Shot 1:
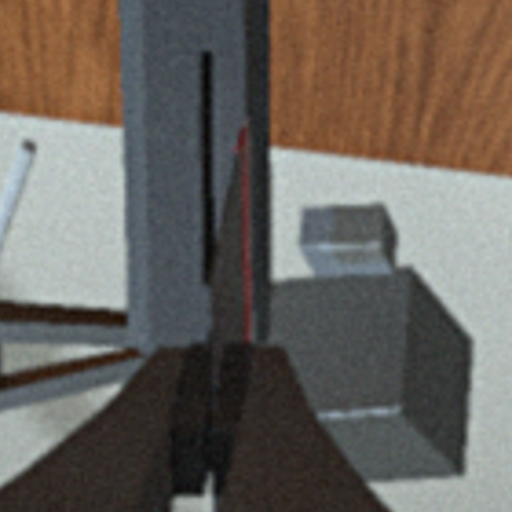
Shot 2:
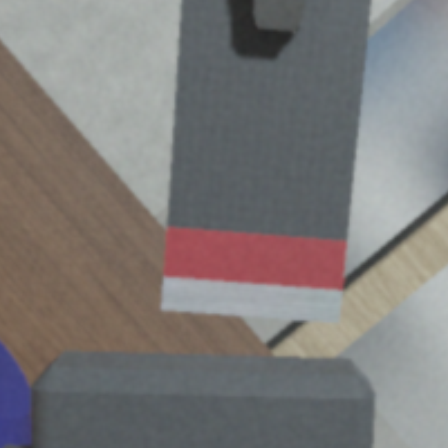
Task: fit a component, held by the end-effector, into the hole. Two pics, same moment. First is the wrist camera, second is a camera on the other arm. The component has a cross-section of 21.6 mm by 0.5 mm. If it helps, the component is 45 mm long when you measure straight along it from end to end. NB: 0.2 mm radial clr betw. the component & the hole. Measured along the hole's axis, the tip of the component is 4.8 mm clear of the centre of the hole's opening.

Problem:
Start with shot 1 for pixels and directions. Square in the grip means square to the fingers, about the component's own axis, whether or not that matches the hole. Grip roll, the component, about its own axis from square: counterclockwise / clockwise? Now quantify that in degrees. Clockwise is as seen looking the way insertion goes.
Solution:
0°
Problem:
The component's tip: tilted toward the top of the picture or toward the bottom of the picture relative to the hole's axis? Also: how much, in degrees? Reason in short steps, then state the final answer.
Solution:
Tip at (248, 231)
20 mm back along its center line: (234, 307)
If it were straight, that would be at (243, 295)
The difference has a component of 12.6 px toward the bottom of the picture
At about 11.69 px/mm, that's 12.6 / 11.69 = 1.1 mm
Its tail end leans asin(1.1 / 20) = 3° that way, so its tip points toward the top of the picture
Final answer: 3° up
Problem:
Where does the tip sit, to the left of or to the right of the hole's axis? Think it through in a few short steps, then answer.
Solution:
Tip at (248, 231), hole at (208, 169)
Gap along the axis ≈ 4.8 mm
Pushed straight in, it lands at (249, 217)
Its miss has a component of 40.0 px right
Scale that way ≈ 10.71 px/mm
Offset = 40.0 / 10.71 = 3.7 mm
Final answer: right
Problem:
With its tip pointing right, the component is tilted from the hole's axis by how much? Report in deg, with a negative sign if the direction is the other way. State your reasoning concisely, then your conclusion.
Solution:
Tip at (248, 231)
20 mm back along its center line: (234, 307)
If it were straight, that would be at (243, 295)
The difference has a component of 8.5 px left
At about 12.26 px/mm, that's 8.5 / 12.26 = 0.7 mm
Its tail end leans asin(0.7 / 20) = 2° that way, so its tip points right
Final answer: 2
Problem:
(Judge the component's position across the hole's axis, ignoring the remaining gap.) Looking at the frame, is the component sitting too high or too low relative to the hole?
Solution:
Too low
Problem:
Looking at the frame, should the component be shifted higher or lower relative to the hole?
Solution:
Higher
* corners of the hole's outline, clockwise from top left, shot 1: (201, 52), (213, 52), (215, 283), (205, 283)
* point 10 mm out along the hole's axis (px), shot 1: (204, 195)
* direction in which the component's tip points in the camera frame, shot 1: [0.00, -0.33, 0.95]
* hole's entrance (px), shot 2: (210, 360)
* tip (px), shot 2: (250, 316)
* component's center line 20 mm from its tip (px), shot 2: (264, 149)
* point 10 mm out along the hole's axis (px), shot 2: (212, 276)
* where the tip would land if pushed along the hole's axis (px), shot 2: (249, 354)
